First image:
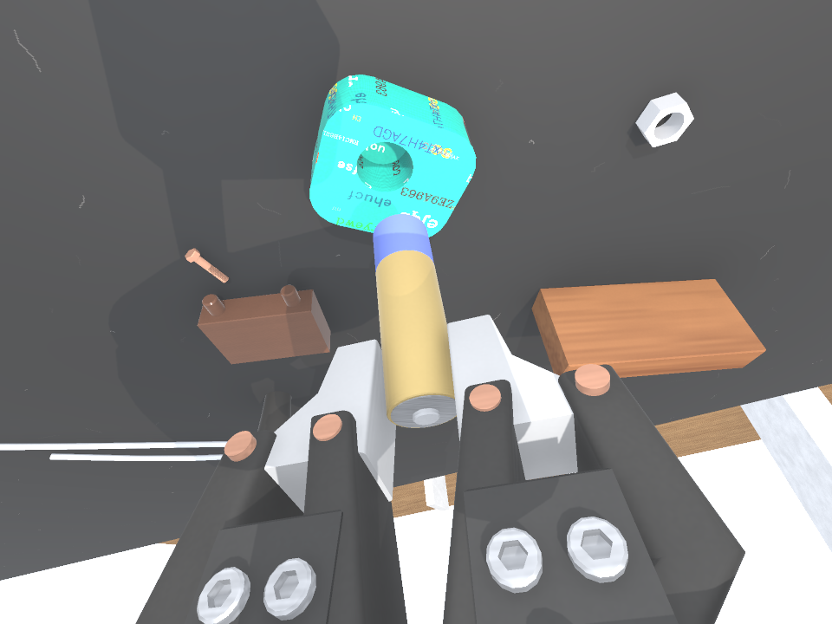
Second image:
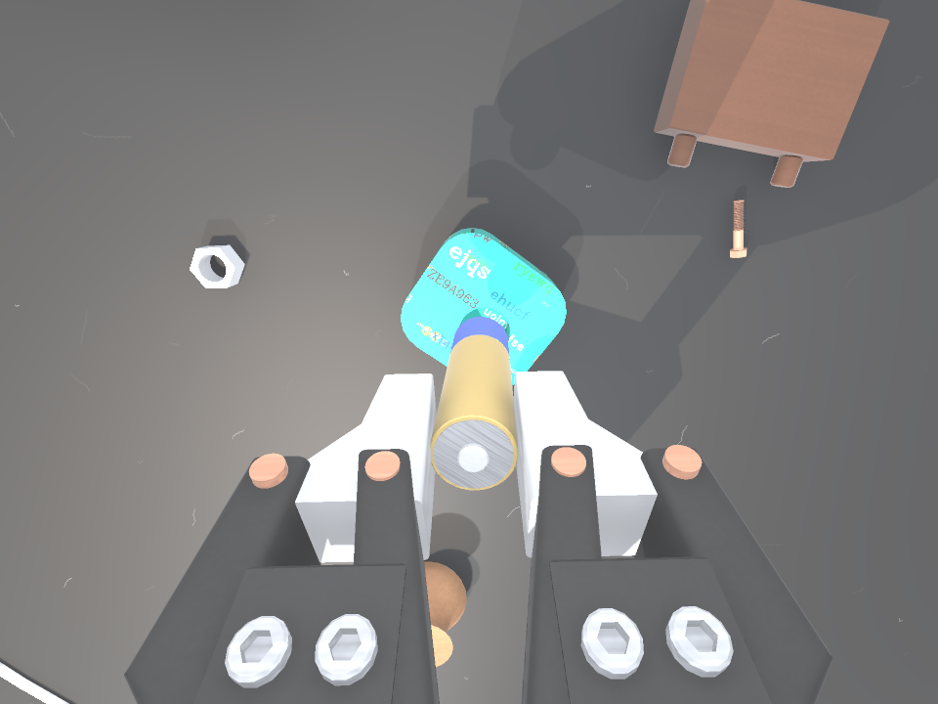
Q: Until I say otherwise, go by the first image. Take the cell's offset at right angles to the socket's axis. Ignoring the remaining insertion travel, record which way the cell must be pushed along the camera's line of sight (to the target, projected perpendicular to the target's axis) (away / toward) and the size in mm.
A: Toward, 4.6 mm

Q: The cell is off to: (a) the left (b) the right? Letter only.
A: b

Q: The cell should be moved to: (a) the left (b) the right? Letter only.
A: a

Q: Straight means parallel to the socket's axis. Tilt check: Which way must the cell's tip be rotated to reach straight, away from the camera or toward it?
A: The tip must be rotated 2° toward the camera.

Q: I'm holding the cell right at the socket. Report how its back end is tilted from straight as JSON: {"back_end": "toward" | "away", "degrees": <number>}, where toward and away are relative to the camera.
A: {"back_end": "toward", "degrees": 2}

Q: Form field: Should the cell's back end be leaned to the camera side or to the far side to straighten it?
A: The back end should be leaned 2° to the far side.
